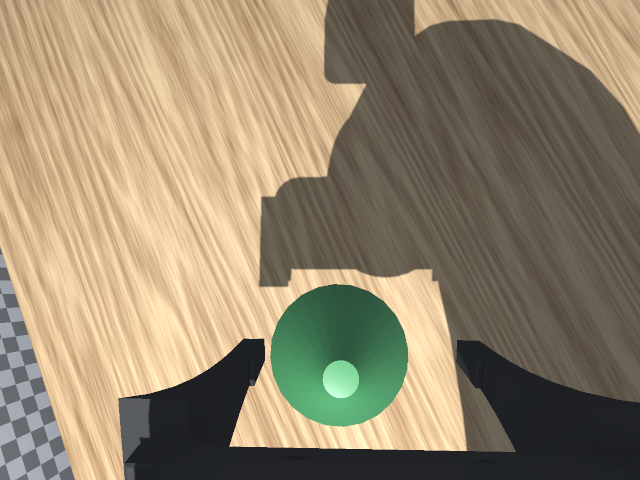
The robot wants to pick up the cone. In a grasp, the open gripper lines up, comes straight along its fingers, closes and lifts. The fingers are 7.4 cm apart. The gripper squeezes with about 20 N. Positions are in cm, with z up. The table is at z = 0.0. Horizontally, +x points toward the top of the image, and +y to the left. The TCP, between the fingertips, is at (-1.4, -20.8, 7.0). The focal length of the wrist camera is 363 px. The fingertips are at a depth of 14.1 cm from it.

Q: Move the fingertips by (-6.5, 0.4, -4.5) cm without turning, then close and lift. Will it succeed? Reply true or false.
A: false

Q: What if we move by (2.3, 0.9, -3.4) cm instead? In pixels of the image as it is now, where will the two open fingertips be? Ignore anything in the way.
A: (261, 289) and (412, 290)

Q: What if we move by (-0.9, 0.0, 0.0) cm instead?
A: (264, 373) and (457, 376)

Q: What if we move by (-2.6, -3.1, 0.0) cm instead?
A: (344, 419) and (544, 422)

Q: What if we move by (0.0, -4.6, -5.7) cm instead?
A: (368, 332) and (507, 333)
